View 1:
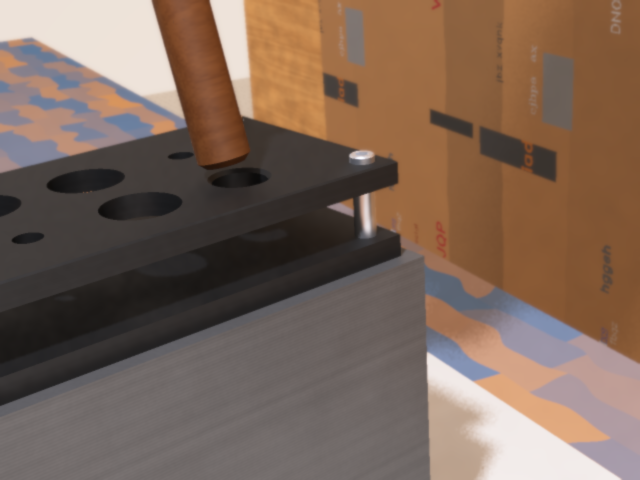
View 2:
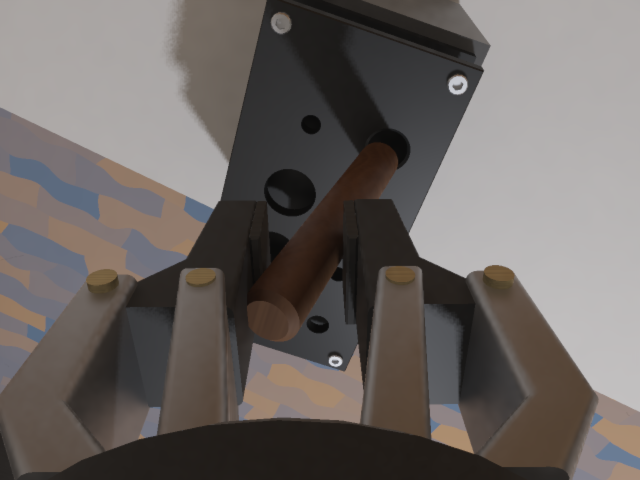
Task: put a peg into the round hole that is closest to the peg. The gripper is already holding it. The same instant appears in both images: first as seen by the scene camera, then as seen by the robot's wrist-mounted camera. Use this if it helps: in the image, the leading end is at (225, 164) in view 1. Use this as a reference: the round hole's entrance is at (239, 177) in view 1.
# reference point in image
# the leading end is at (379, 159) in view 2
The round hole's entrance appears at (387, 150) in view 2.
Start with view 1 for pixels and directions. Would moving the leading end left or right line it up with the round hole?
right
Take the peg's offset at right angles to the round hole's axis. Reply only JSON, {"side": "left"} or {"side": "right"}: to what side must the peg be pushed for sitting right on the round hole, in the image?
{"side": "right"}
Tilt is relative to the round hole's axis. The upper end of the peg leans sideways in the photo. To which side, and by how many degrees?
Left, 10°
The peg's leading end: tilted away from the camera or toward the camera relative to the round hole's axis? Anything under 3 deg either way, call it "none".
toward
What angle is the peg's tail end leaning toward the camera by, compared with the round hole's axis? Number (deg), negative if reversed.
-9
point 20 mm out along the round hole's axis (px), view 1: (230, 85)
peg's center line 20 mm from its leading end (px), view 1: (200, 72)
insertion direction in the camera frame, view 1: [0.06, 0.93, 0.36]
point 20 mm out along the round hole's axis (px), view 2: (386, 177)
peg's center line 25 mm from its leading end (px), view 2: (355, 193)
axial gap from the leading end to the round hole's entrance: 3.2 mm
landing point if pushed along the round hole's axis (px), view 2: (380, 155)
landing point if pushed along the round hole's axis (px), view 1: (227, 178)
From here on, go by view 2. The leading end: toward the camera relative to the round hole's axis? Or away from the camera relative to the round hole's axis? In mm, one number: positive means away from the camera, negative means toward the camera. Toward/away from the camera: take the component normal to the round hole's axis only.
1.6
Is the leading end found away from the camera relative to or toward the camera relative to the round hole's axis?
away
